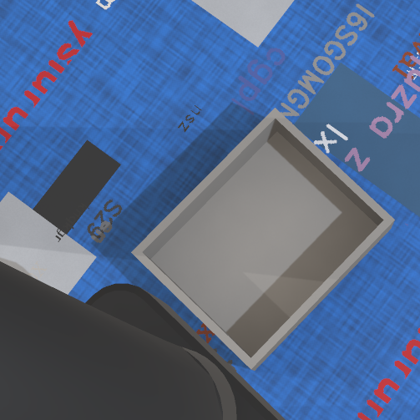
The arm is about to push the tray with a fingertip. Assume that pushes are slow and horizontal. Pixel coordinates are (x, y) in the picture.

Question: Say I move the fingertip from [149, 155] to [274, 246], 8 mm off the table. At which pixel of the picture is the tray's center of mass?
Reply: [265, 241]

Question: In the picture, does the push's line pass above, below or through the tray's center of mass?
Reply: Through it

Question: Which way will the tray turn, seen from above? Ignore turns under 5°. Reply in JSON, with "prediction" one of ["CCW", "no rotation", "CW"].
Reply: {"prediction": "no rotation"}
